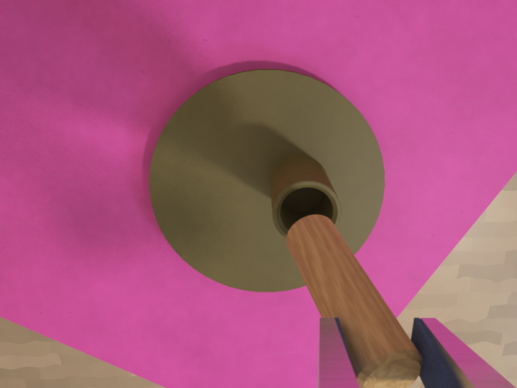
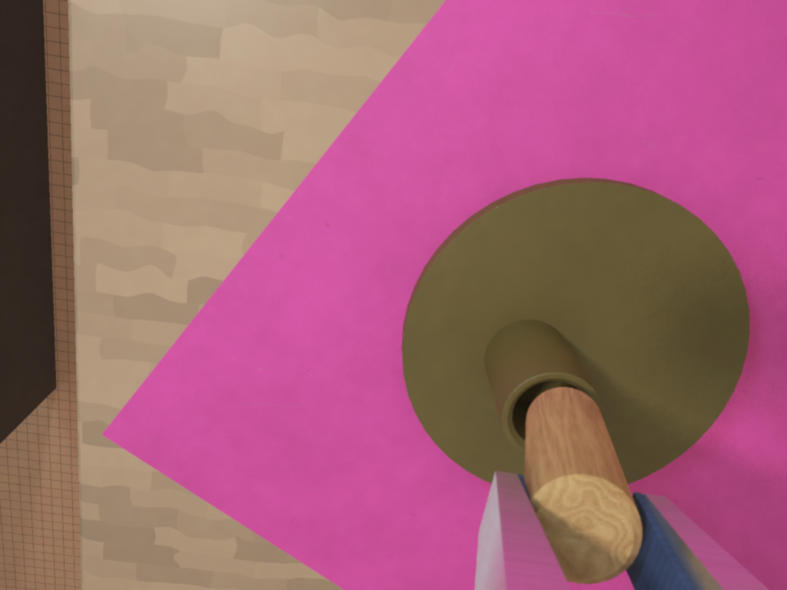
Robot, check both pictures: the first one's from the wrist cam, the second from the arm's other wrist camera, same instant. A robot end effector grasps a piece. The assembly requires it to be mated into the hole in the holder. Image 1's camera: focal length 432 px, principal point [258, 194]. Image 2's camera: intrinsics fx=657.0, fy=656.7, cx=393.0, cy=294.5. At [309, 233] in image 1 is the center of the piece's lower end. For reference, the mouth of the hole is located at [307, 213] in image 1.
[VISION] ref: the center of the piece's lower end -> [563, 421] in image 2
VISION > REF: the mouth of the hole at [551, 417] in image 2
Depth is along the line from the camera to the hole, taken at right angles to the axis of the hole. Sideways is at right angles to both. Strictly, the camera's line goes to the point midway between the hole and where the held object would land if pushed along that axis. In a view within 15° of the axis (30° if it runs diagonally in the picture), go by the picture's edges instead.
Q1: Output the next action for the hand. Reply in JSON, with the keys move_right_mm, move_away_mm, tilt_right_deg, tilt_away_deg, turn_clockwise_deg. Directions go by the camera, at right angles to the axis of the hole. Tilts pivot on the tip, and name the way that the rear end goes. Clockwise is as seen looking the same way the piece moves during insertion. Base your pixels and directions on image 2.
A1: {"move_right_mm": -3.2, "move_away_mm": 4.5, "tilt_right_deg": 5, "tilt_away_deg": 18, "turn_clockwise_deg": 0}
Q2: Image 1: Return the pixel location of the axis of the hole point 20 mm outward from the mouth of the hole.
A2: [311, 230]
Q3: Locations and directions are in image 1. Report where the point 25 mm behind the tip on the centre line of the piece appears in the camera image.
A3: [327, 266]
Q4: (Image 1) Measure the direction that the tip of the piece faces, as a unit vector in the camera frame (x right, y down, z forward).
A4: [-0.24, -0.52, 0.82]
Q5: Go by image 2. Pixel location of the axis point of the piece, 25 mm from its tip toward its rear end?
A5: [567, 445]
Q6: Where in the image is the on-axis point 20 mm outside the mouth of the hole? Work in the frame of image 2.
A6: [565, 449]
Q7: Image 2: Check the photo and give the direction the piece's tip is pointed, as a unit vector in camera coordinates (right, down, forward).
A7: [0.20, -0.10, 0.97]
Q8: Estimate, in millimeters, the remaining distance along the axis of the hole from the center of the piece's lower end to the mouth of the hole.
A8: 12 mm
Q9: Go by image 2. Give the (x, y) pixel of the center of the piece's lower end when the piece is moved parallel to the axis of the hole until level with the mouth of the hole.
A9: [555, 404]
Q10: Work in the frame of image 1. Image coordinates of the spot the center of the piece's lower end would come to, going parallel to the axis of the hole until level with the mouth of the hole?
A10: [306, 223]
